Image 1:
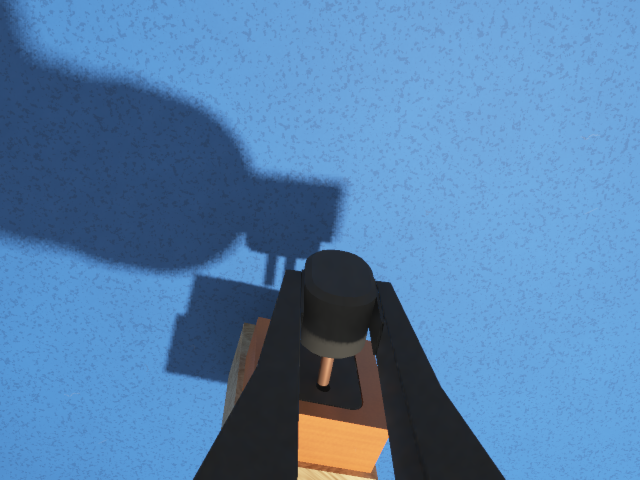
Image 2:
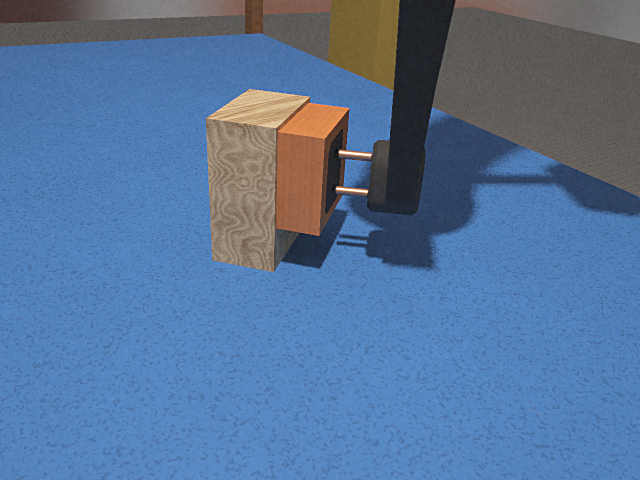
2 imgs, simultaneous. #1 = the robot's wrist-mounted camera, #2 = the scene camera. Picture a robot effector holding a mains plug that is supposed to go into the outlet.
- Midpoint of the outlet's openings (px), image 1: [321, 368]
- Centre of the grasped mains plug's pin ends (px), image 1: [322, 365]
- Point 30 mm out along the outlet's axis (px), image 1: [346, 304]
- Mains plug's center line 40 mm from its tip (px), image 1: [340, 274]
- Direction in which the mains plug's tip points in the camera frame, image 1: [-0.16, 0.88, 0.44]
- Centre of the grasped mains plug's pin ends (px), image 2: [337, 172]
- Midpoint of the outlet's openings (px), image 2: [334, 171]
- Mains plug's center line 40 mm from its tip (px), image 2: [418, 180]
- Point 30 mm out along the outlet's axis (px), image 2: [394, 180]
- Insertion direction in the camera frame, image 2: [-0.96, -0.17, 0.20]
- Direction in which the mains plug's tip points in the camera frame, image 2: [-0.99, -0.11, 0.08]
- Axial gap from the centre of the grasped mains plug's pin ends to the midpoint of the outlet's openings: 1 mm
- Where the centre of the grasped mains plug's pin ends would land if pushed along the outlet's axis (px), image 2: [334, 171]
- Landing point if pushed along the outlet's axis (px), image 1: [321, 367]
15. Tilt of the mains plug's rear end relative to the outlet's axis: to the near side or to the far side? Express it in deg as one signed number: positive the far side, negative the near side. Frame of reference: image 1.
-2.2
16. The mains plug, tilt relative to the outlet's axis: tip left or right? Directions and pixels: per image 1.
Right
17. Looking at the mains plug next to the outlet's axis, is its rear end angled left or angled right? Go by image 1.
Left
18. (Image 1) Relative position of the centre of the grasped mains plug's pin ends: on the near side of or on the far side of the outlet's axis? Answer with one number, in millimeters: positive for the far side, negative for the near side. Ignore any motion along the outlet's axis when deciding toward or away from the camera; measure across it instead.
0
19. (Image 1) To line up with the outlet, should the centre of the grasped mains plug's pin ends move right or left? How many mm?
0 mm
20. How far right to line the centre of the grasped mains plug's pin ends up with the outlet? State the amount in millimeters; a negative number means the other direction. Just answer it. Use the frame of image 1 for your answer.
0
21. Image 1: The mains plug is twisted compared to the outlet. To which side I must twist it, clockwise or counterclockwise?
Counterclockwise
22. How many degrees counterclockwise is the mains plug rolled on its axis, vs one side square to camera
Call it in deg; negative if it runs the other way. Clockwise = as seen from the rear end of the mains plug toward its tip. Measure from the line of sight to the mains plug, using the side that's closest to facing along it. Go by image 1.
8.8
